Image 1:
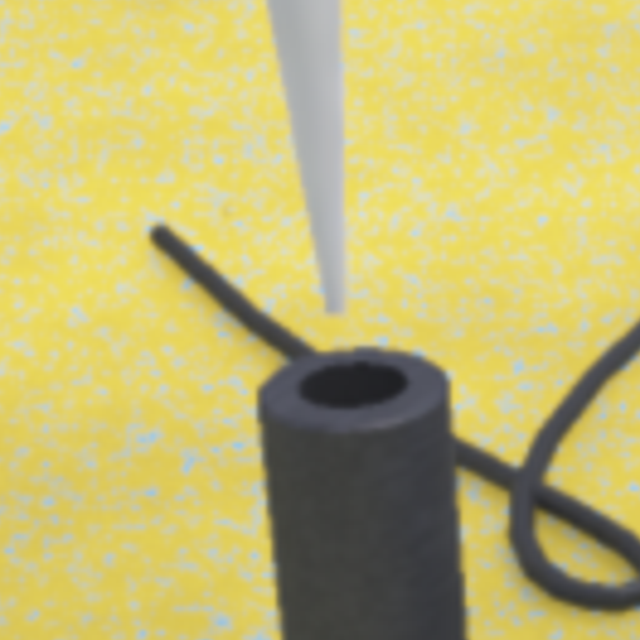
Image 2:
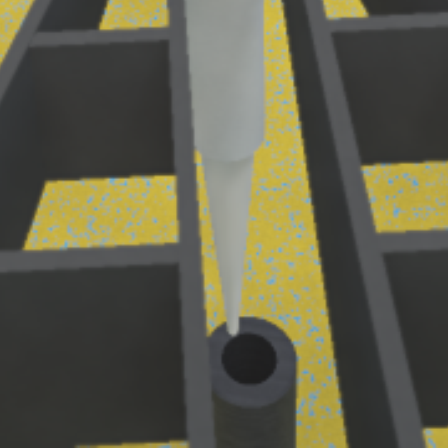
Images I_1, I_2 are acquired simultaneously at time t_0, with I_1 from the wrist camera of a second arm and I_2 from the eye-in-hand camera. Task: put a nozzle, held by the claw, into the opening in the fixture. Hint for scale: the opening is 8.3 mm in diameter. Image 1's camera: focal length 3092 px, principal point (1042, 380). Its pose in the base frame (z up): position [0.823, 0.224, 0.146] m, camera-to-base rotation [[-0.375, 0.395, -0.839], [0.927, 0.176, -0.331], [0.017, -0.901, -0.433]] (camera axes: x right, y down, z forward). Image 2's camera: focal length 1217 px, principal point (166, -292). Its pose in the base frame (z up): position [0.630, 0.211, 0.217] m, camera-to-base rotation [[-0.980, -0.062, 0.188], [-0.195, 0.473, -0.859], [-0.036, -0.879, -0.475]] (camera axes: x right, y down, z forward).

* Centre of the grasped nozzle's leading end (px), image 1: (336, 311)
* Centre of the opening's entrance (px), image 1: (353, 385)
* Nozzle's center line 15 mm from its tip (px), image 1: (317, 124)
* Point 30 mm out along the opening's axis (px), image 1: (319, 10)
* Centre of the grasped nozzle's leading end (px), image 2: (233, 330)
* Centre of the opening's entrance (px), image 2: (249, 358)
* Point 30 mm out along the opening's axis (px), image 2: (248, 224)
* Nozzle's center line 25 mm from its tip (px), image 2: (229, 214)
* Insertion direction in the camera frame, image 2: [0.04, 0.88, 0.48]
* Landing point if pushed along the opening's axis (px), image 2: (233, 360)
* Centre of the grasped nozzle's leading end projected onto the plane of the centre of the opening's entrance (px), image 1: (344, 398)
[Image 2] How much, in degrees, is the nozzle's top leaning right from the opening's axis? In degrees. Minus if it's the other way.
-1
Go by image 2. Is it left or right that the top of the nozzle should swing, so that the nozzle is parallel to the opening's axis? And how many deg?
1° right
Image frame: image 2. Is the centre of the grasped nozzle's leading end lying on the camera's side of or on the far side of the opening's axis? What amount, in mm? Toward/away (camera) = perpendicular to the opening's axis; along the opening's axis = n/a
0 mm
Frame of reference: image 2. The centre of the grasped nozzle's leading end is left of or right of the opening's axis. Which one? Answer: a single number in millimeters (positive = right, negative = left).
-2
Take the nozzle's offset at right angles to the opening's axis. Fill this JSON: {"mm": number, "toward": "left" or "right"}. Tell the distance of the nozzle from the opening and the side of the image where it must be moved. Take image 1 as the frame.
{"mm": 1, "toward": "right"}
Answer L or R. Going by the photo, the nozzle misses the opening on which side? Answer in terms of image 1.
L
